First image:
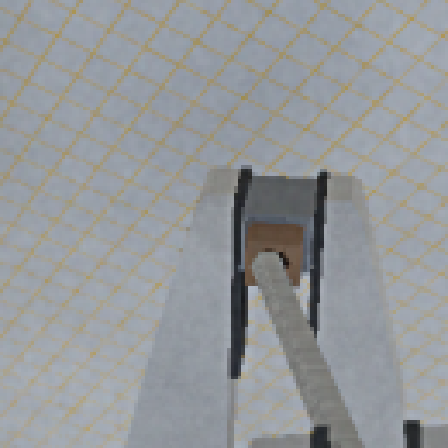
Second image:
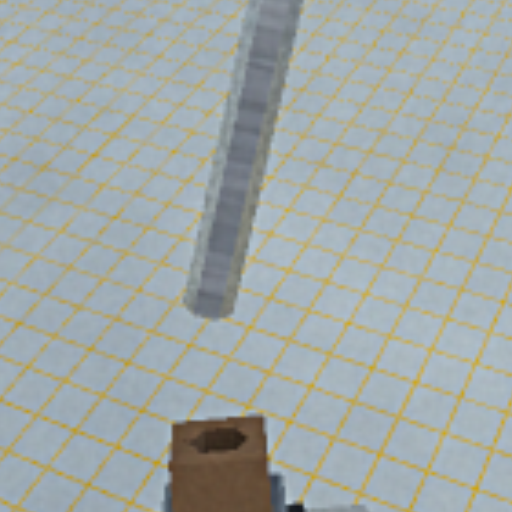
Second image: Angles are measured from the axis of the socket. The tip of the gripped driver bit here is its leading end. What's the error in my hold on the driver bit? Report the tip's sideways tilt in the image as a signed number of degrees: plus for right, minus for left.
-16°
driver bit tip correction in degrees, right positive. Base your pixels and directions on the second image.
16
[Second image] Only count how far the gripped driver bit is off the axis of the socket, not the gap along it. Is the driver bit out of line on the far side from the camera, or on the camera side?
On the far side from the camera, 6.0 mm.
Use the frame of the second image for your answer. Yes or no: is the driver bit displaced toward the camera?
No
